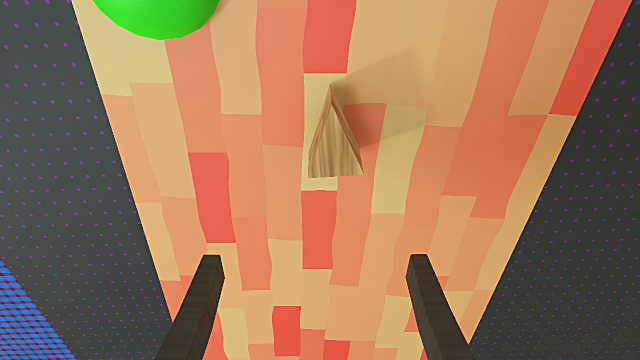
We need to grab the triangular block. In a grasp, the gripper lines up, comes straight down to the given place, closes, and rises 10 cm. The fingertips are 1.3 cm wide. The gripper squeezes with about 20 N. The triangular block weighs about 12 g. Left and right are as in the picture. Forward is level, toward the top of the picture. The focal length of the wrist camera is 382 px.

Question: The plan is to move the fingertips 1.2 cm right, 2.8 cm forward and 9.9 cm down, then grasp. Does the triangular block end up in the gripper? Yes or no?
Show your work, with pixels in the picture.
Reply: Open fingertips: [274, 86] and [400, 87]
Their height above the table: 1.2 cm
Way in: clear.
The fingers overlap it by 1.7 cm from their tips.
Width at the pads: 0.1 cm
Once gripped, the pads press on it about 20° from head-on.
Weight: about 12 g
Center of mass: [333, 141], 2.7 cm horizontally from the middle of where it's gripped
The pads can hold that.
Answer: Yes
